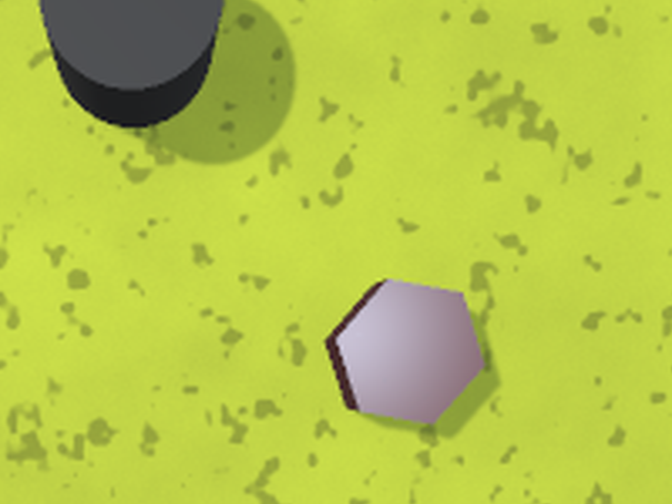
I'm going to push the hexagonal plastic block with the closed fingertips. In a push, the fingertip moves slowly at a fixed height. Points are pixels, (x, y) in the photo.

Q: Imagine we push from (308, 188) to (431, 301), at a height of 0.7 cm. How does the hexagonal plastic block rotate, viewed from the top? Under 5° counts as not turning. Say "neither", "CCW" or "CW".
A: CW
